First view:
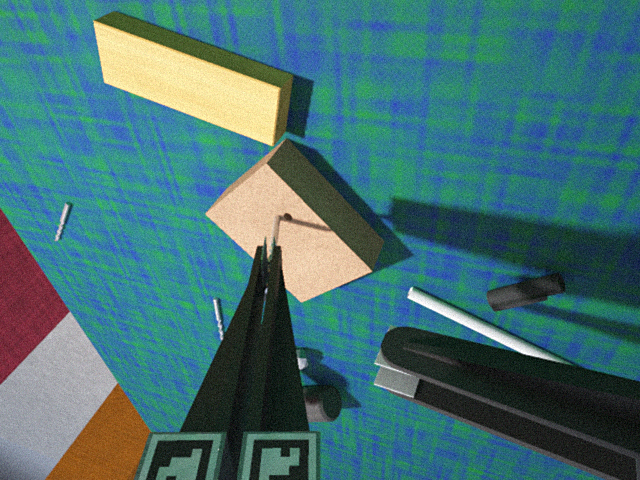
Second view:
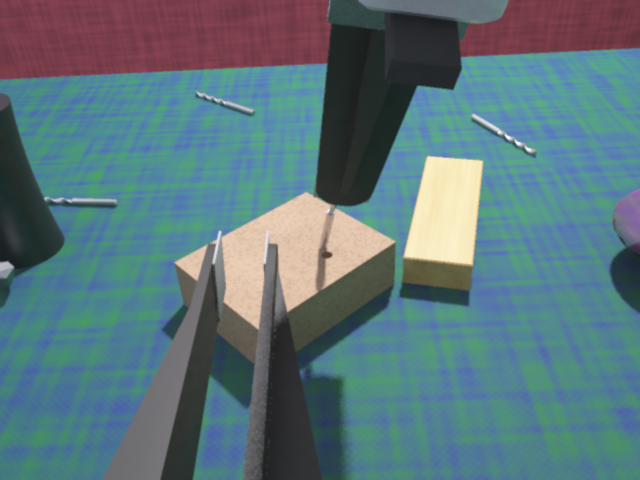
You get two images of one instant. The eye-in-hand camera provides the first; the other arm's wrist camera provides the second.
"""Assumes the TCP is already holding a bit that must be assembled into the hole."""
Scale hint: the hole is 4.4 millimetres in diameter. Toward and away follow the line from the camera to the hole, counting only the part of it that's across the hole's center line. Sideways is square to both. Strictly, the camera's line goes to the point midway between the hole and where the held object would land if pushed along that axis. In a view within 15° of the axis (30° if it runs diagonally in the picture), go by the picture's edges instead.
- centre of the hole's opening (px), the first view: (287, 216)
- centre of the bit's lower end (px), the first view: (277, 218)
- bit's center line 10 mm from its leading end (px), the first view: (275, 229)
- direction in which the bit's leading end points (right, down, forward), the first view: [-0.01, -0.55, 0.83]
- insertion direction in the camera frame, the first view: [0.34, -0.65, 0.68]
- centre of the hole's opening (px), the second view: (327, 255)
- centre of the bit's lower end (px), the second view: (323, 245)
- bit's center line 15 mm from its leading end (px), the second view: (328, 225)
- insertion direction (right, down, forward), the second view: [0.05, 0.80, 0.60]
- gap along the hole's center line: 0.7 mm
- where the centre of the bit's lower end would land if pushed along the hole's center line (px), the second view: (323, 247)
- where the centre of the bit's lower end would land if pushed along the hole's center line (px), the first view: (277, 217)
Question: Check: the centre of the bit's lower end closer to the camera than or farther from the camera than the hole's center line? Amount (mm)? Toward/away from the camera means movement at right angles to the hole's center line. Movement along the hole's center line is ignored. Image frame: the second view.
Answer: 5.3 mm farther
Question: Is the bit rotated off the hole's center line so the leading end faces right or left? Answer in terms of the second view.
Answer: left
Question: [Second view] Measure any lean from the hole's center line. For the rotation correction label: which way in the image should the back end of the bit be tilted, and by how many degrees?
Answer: Left, 9°
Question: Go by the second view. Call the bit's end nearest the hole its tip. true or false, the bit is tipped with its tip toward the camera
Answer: false
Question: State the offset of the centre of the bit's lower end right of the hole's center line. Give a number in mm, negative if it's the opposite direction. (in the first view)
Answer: -3.7
